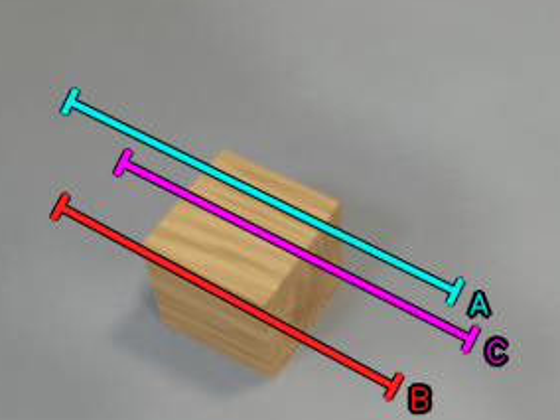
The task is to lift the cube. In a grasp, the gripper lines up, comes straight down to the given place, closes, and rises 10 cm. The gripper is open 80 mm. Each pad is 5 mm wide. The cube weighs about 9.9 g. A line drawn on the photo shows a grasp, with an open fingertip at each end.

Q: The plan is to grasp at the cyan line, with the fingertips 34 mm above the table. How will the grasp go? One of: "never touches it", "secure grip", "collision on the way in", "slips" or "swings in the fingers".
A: never touches it
